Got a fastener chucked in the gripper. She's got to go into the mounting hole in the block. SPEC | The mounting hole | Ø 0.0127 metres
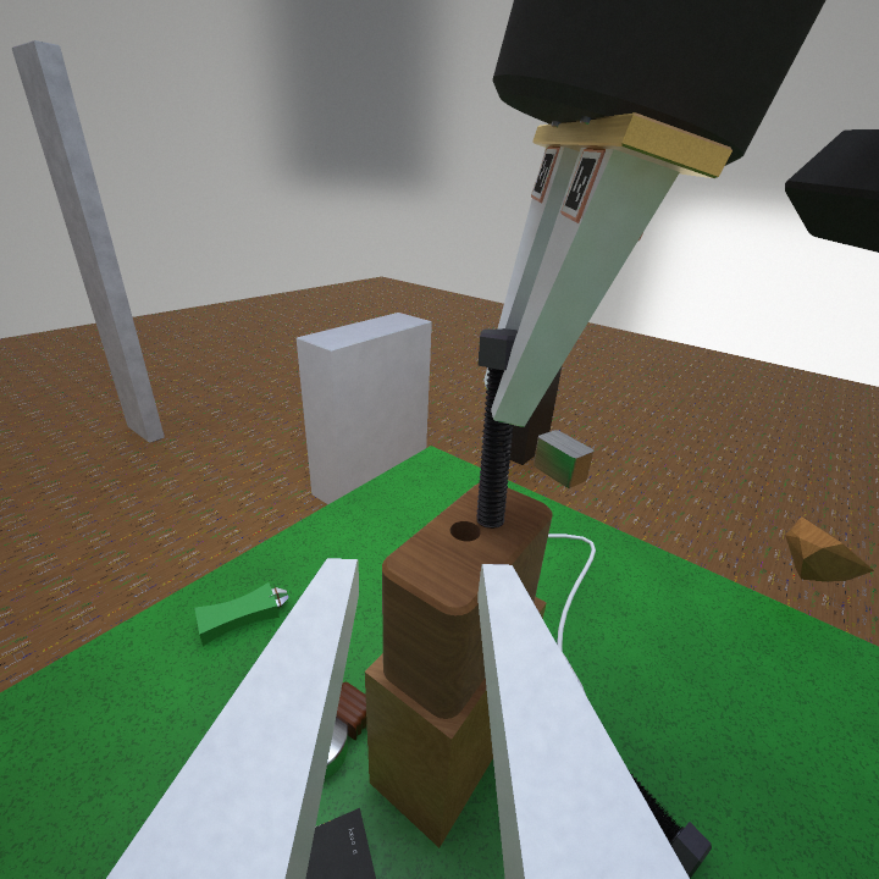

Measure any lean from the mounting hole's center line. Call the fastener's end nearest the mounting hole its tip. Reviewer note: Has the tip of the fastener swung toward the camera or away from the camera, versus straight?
The tip has swung 8° toward the camera.

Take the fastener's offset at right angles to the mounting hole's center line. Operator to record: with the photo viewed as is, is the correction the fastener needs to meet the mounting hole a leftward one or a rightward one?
Leftward

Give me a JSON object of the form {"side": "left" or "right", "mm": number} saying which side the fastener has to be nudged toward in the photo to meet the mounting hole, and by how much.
{"side": "left", "mm": 10}

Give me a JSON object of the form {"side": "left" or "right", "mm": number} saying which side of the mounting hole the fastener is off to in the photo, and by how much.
{"side": "right", "mm": 10}

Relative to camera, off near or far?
Far

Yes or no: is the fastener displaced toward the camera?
No

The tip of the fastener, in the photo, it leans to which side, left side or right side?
right

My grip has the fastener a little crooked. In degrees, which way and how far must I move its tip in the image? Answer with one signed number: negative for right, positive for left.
2°
